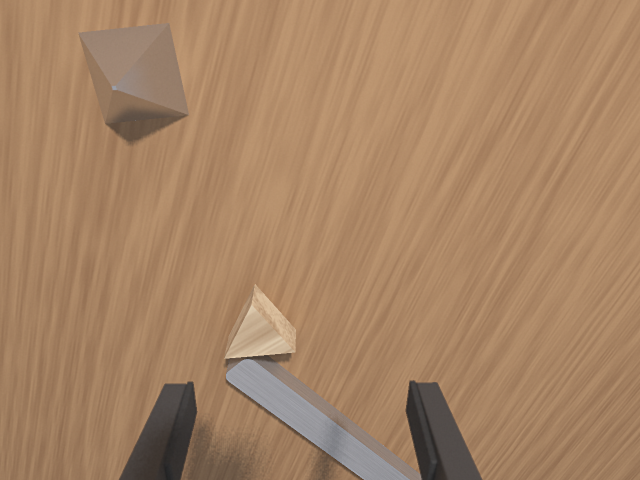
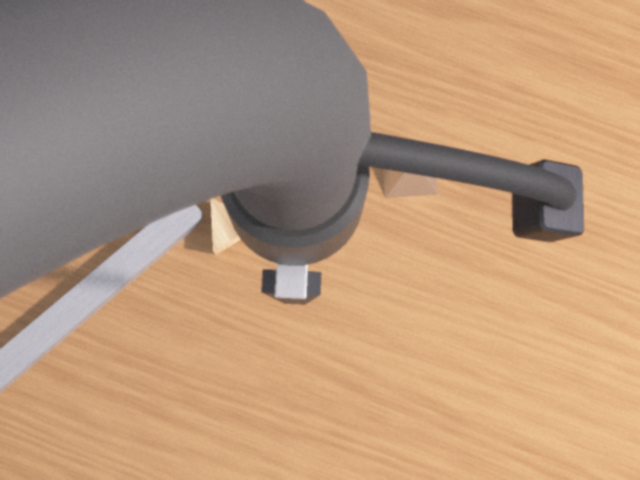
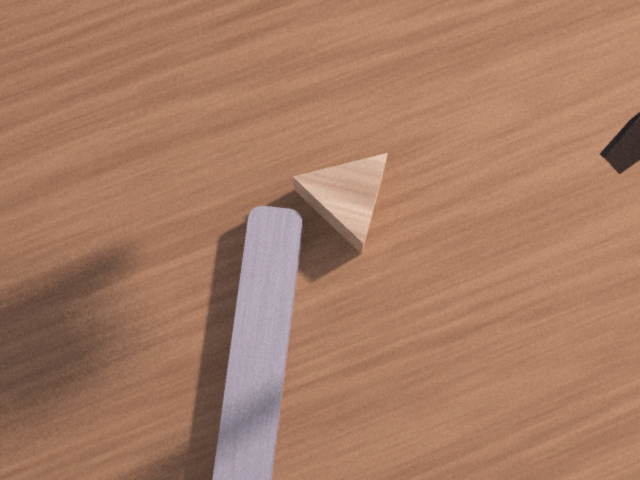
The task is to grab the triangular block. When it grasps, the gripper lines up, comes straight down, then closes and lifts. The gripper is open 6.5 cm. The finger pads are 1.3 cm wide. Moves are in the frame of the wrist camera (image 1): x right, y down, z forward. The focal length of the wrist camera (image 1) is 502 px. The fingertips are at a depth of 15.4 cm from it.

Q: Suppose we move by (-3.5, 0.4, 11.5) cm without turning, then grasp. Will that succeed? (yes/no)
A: yes
